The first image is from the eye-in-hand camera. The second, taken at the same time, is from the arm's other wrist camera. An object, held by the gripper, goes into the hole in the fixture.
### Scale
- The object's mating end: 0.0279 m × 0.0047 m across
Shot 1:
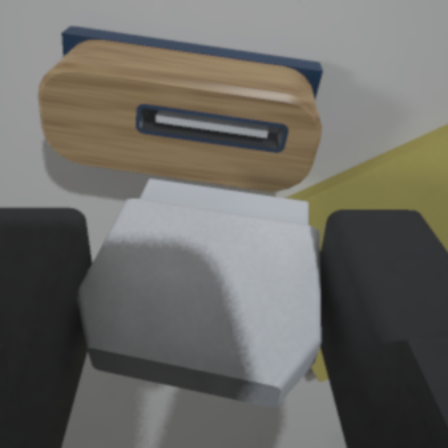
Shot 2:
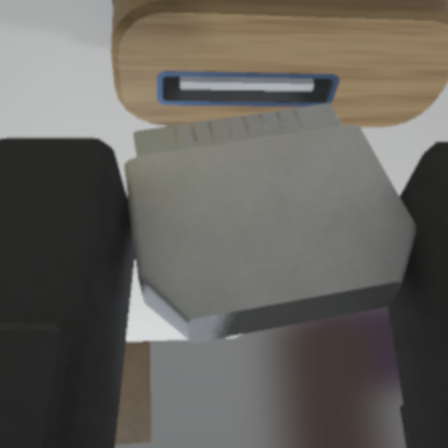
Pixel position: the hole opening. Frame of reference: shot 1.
(211, 128)
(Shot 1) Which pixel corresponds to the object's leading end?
(226, 198)
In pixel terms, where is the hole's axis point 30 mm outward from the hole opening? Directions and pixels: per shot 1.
(192, 241)
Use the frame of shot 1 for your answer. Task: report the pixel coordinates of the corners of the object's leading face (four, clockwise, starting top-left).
(148, 177), (309, 201), (305, 220), (150, 197)
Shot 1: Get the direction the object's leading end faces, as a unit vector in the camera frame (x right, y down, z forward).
[0.18, -0.56, 0.81]
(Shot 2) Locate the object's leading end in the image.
(233, 129)
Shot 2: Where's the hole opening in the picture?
(248, 89)
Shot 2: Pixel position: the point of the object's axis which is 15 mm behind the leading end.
(260, 208)
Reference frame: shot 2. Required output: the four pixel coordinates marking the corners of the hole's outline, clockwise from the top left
(162, 75), (335, 78), (326, 102), (162, 100)
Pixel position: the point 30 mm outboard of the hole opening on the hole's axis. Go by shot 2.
(274, 241)
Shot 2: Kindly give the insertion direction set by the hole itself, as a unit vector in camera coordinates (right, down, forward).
[-0.08, -0.84, 0.54]
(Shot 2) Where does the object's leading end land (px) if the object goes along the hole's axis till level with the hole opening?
(224, 63)
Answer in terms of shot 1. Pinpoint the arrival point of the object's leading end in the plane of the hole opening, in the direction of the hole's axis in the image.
(230, 153)
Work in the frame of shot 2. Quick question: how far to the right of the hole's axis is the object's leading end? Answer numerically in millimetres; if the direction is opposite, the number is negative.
-3.1
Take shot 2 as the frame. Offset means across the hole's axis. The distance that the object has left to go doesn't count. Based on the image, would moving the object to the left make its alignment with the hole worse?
Yes
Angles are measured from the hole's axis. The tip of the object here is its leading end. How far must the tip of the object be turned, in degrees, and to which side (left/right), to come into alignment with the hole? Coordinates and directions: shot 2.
7.2 degrees, right
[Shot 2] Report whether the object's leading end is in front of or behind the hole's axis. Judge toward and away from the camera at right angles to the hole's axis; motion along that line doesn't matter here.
in front
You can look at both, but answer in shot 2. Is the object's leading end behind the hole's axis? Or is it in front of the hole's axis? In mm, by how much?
6.0 mm in front
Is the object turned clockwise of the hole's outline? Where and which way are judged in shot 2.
No.
